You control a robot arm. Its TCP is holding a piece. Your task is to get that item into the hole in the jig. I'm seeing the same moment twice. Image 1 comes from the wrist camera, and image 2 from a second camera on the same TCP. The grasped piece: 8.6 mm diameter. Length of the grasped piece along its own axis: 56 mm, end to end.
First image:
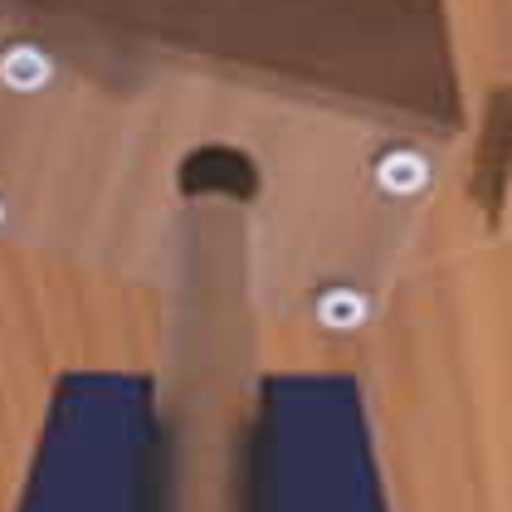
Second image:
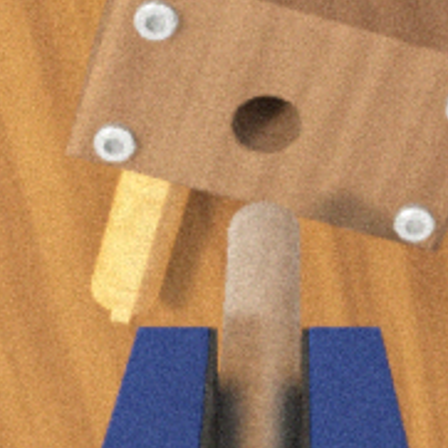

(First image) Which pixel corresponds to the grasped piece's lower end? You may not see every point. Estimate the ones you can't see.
(214, 222)
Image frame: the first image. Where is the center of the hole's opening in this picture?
(216, 180)
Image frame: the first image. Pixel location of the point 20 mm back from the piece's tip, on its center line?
(209, 367)
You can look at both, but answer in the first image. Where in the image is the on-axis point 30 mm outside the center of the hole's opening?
(210, 384)
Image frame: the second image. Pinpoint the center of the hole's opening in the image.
(267, 125)
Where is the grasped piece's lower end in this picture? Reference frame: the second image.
(265, 225)
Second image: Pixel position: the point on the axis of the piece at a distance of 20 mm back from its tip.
(261, 345)
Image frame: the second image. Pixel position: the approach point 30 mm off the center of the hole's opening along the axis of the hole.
(261, 286)
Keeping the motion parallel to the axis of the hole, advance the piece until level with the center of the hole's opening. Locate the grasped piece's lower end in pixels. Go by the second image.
(267, 158)
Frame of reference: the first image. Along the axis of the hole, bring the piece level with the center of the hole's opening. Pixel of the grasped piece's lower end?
(216, 140)
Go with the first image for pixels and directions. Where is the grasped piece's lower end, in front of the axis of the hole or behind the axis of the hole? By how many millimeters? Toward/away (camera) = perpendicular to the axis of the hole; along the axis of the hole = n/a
5.1 mm in front
